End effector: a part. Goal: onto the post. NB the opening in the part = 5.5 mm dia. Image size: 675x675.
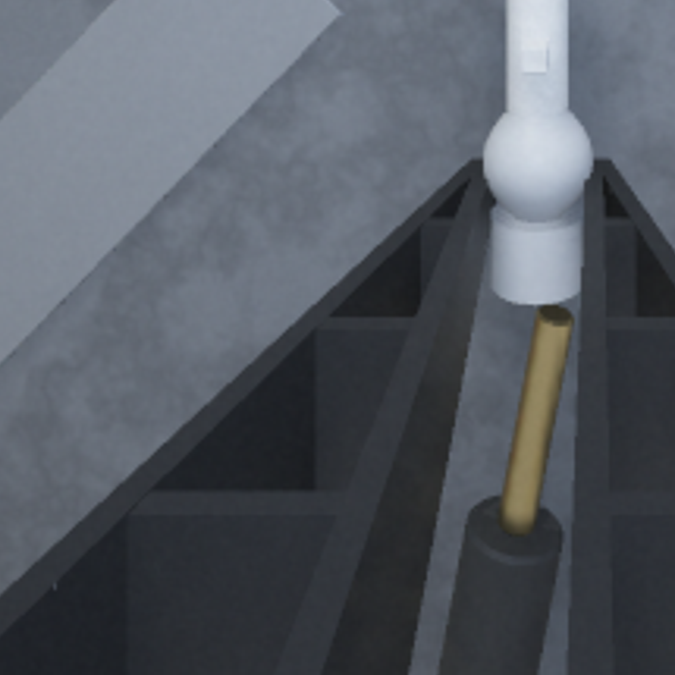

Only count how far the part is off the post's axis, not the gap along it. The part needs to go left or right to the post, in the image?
Right
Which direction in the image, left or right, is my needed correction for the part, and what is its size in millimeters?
Right, 3.0 mm
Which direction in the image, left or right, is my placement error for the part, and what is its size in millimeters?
Left, 3.0 mm
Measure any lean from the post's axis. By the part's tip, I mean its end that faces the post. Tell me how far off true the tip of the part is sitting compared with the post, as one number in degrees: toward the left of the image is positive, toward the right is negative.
-11°
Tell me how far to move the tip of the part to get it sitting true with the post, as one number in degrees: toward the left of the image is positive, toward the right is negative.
11°
